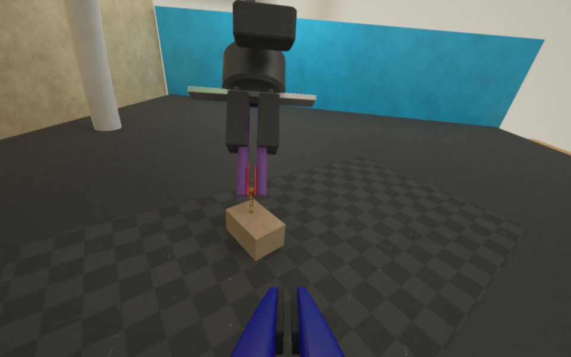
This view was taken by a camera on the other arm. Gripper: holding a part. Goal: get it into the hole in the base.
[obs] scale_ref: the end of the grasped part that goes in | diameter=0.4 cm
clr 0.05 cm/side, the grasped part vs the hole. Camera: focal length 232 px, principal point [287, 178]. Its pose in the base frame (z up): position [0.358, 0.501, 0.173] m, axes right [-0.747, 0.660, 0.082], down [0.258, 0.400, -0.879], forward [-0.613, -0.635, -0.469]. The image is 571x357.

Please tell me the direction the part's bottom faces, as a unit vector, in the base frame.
[0.00, 0.00, -1.00]
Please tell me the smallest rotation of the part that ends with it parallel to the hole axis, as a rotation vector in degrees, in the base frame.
[0, 0, 0]
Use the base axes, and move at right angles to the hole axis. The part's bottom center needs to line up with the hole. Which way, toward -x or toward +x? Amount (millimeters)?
0 mm
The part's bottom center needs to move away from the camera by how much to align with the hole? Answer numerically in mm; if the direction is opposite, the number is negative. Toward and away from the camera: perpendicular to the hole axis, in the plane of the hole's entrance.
0
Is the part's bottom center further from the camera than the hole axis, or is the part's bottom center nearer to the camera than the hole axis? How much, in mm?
0 mm
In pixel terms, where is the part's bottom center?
[251, 211]
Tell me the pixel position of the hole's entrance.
[251, 211]
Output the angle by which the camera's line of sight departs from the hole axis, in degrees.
53
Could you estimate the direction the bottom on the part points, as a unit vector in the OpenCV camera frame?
[-0.08, 0.88, 0.47]
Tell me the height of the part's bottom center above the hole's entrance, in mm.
1
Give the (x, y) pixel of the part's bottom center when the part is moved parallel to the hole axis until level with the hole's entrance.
[251, 211]
